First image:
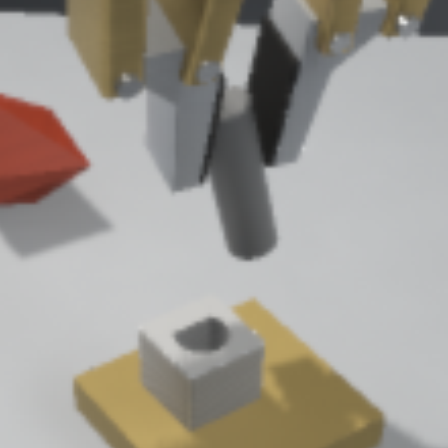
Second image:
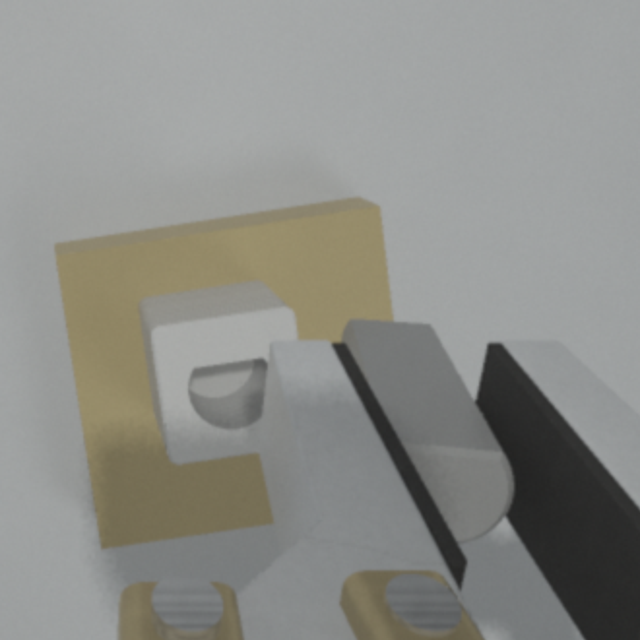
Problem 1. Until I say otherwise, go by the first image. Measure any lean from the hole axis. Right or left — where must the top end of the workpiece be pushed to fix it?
It must be pushed to the right.
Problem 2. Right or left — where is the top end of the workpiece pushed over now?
It is pushed over to the left.
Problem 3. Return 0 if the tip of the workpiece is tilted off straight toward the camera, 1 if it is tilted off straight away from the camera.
1
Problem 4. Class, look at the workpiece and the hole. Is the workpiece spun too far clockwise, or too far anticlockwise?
clockwise
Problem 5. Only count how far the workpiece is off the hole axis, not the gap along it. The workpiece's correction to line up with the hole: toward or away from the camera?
Toward
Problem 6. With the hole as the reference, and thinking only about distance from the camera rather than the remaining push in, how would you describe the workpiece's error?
Further from the camera than the target
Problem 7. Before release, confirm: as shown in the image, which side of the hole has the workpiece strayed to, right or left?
Right
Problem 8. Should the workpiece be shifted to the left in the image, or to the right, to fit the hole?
It should be shifted to the left.
